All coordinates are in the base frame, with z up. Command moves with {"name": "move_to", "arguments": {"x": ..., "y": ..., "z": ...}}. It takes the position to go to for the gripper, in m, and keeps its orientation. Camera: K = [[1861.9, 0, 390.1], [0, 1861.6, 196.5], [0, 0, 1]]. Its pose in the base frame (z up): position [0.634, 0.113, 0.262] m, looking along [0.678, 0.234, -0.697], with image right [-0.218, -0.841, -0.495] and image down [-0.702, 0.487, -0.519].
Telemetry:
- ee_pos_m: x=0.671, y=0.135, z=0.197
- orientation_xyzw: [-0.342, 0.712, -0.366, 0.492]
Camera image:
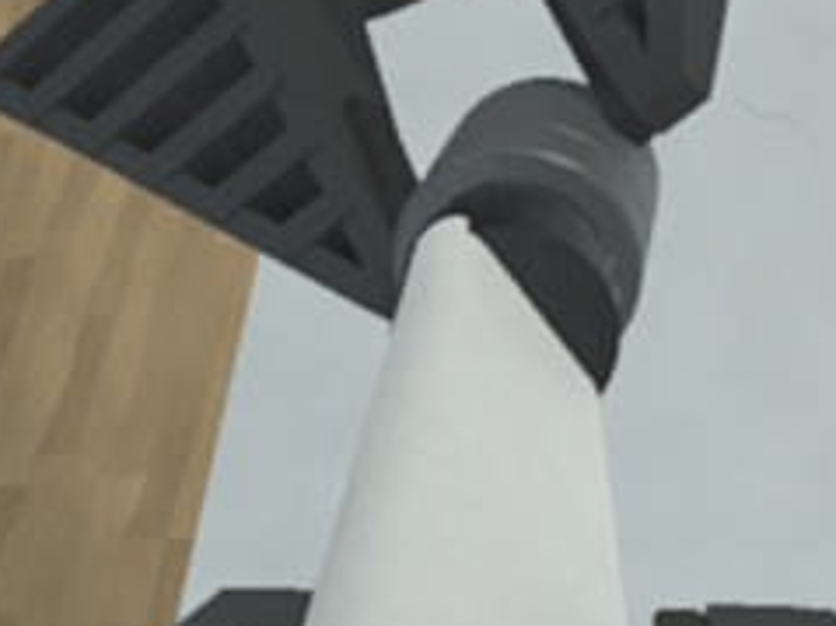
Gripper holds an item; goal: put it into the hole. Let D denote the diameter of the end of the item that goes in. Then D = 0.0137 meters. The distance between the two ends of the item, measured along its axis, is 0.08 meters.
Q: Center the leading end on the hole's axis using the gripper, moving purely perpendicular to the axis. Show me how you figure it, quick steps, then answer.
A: Now at x=0.671, y=0.135, z=0.197
Move by x=-0.001, y=0.004, z=-0.002
x: 0.671 - 0.001 = 0.670
y: 0.135 + 0.004 = 0.139
z: 0.197 - 0.002 = 0.195
=> {"name": "move_to", "arguments": {"x": 0.670, "y": 0.139, "z": 0.195}}
